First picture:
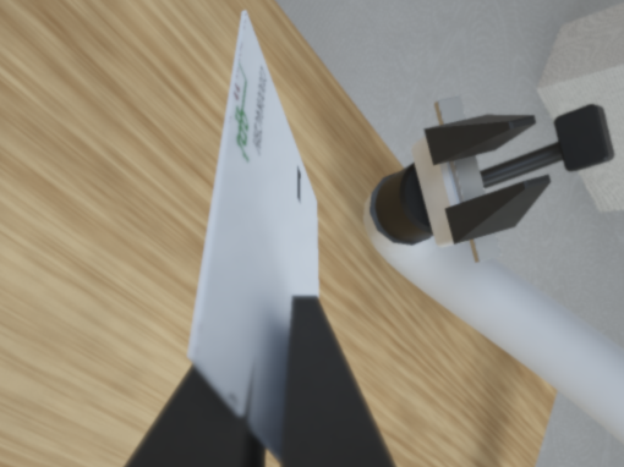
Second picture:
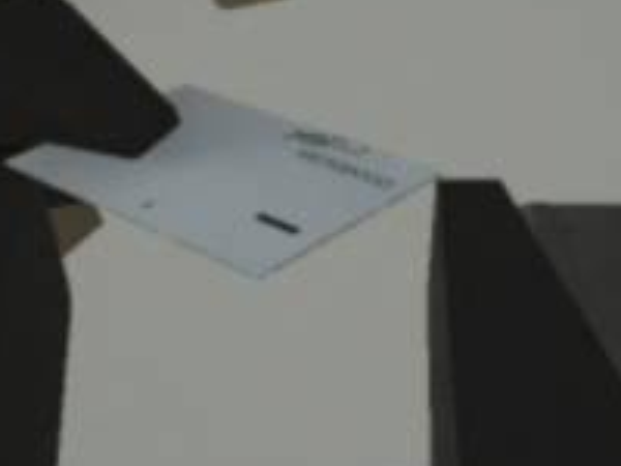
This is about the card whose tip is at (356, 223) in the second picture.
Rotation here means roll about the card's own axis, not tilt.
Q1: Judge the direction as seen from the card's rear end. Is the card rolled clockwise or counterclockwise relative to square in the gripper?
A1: Counterclockwise
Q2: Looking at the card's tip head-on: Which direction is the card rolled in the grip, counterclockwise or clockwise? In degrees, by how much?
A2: 15 deg clockwise
